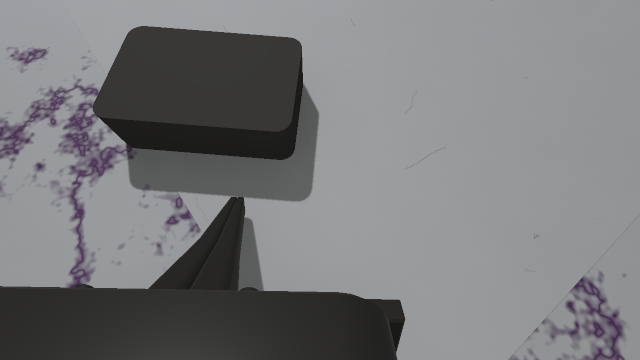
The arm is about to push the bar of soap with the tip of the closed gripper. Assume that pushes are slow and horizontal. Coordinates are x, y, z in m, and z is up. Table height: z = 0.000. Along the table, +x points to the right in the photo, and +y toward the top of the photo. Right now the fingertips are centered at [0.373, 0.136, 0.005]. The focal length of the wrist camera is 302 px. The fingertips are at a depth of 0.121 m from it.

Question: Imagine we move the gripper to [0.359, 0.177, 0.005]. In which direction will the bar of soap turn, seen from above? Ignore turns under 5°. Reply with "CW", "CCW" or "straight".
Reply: straight

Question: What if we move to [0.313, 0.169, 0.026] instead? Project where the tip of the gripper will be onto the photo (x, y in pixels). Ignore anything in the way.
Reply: [75, 101]
